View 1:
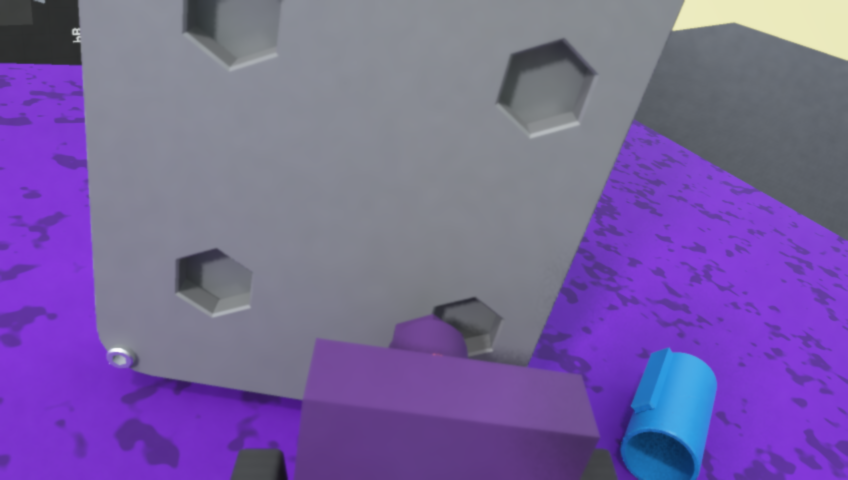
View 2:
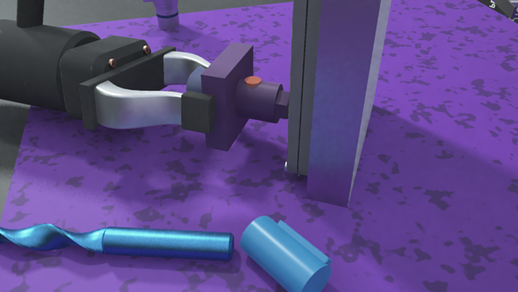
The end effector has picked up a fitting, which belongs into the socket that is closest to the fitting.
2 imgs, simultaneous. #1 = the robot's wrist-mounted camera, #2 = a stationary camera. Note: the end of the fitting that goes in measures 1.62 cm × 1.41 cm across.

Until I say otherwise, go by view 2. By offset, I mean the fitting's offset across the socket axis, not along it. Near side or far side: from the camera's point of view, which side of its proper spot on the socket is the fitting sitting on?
Far side
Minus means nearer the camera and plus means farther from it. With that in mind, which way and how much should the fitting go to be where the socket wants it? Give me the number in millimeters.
-7.4 mm
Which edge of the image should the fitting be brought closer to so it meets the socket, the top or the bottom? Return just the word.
bottom
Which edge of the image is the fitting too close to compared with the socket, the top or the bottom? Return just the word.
top
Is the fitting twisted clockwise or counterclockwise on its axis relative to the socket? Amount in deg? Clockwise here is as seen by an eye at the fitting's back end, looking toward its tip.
3° counterclockwise
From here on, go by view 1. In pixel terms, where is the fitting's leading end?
(425, 342)
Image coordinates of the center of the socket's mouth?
(464, 329)
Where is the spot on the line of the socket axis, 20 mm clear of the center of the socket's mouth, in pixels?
(469, 397)
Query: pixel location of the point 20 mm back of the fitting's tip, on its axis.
(426, 415)
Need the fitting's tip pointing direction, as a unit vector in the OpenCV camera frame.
[0.00, -0.53, 0.85]
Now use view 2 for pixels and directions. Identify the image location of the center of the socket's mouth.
(296, 115)
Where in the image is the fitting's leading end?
(290, 105)
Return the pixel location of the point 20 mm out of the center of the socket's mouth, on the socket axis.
(258, 108)
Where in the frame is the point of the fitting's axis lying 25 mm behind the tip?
(244, 98)
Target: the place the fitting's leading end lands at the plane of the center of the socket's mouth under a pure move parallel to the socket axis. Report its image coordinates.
(300, 107)
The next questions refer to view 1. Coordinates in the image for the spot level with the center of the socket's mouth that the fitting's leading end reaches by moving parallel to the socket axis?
(425, 325)
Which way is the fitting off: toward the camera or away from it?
Toward the camera, 1.5 mm.
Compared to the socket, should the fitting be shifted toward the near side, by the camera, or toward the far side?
Toward the far side, 1.5 mm.
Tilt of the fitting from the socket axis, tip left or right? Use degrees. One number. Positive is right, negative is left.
0
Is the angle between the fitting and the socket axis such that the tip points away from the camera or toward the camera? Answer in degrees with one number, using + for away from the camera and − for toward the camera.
0
